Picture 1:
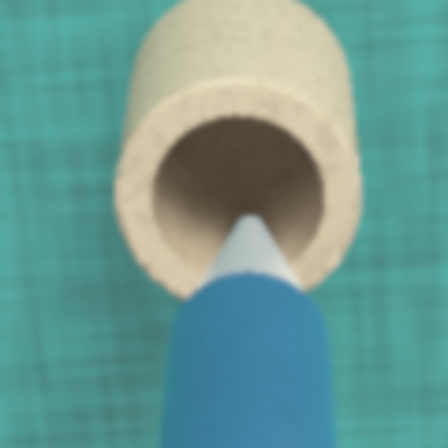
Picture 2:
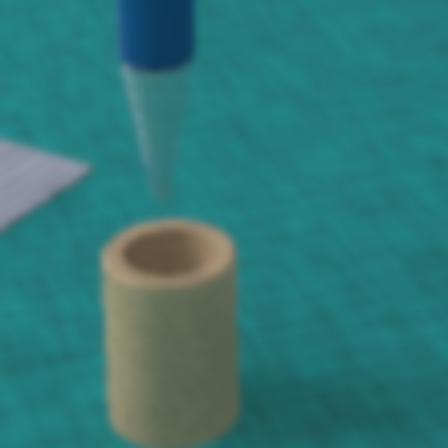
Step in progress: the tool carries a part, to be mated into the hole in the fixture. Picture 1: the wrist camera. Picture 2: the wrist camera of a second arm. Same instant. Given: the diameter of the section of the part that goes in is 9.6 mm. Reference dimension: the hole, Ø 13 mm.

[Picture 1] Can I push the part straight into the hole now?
Yes. It's lined up and straight, so guide it straight in.
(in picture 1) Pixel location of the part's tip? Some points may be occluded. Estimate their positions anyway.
[250, 228]
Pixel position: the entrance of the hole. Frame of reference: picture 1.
[238, 199]
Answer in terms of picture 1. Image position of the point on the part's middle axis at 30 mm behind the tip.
[248, 403]
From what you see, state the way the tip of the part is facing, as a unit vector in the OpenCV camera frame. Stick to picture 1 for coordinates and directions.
[0.00, -0.49, 0.87]
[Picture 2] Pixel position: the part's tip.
[161, 197]
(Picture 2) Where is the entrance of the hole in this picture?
[169, 251]
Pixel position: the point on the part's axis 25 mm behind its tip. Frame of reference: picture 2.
[156, 27]
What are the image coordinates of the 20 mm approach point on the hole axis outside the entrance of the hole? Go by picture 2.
[165, 118]
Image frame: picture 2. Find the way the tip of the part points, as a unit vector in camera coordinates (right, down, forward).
[0.01, 0.96, 0.27]
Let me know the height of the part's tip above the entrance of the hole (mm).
7.8 mm
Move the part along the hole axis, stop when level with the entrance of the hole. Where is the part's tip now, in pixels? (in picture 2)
[163, 249]
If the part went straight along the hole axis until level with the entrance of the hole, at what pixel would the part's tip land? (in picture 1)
[250, 191]
